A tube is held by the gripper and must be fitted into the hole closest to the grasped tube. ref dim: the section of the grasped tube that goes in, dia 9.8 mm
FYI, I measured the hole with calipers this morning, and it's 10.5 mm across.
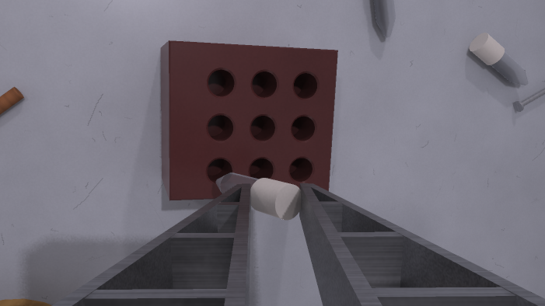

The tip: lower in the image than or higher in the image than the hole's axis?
lower

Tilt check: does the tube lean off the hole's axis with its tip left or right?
left

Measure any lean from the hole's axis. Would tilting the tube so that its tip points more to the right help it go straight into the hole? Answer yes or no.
yes

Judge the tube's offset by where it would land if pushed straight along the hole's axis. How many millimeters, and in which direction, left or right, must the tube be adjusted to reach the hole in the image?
2.4 mm, right

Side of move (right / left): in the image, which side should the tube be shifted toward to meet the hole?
Right
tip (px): [218, 181]
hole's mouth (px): [220, 171]
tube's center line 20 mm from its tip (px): [248, 190]
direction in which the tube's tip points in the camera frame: [-0.61, -0.15, 0.78]
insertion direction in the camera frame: [-0.27, -0.20, 0.94]
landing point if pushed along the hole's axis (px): [214, 177]
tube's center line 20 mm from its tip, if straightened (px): [229, 193]
